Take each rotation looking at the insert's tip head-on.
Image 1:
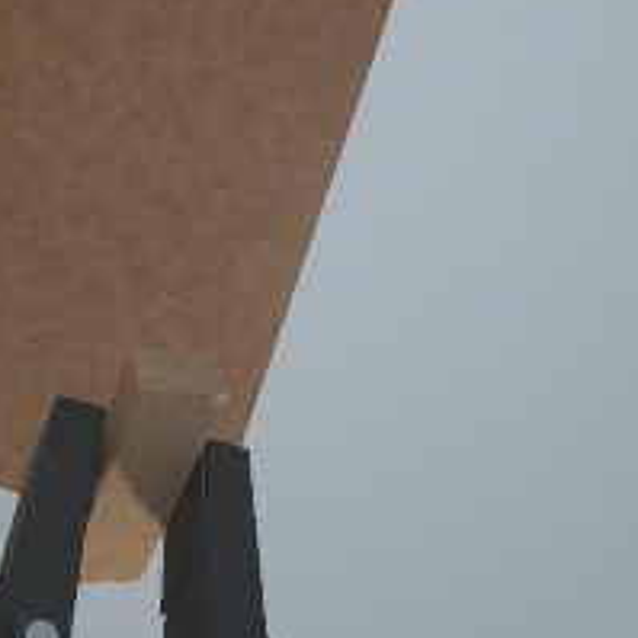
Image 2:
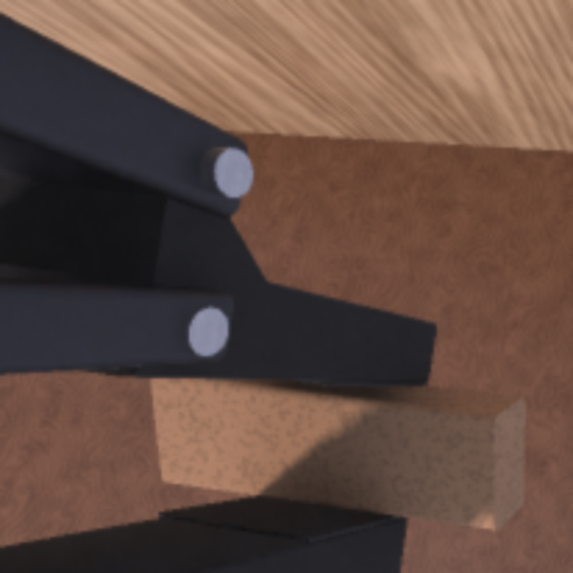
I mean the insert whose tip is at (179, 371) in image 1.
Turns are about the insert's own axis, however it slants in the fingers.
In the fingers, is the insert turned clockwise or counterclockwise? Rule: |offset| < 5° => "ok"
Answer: counterclockwise
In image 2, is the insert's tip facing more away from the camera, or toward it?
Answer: toward
